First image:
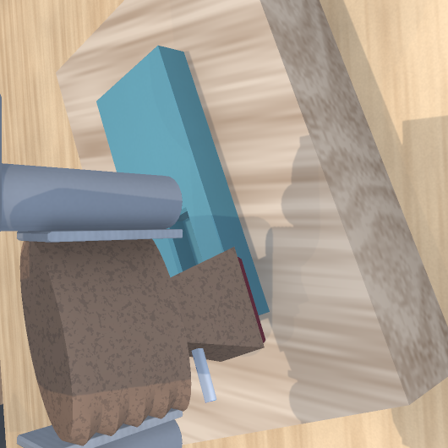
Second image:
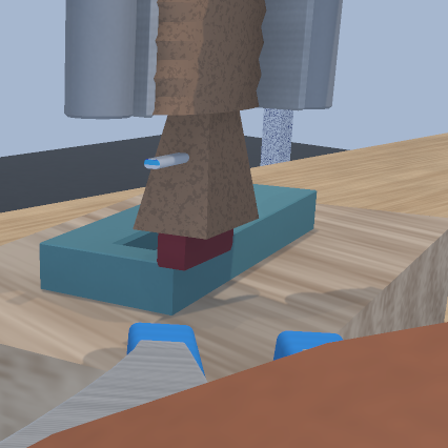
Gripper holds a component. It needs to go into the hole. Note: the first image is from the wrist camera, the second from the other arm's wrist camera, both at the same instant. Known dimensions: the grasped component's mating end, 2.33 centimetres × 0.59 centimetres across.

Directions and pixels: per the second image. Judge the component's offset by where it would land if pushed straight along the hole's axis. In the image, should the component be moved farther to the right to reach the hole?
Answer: No
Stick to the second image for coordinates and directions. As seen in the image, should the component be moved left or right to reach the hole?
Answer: Left
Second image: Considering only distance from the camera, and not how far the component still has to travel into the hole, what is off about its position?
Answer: It is too close to the camera
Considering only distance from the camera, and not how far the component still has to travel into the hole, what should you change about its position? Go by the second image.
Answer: Move it farther from the camera
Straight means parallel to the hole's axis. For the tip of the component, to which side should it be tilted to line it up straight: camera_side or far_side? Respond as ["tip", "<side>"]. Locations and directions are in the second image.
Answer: ["tip", "far_side"]
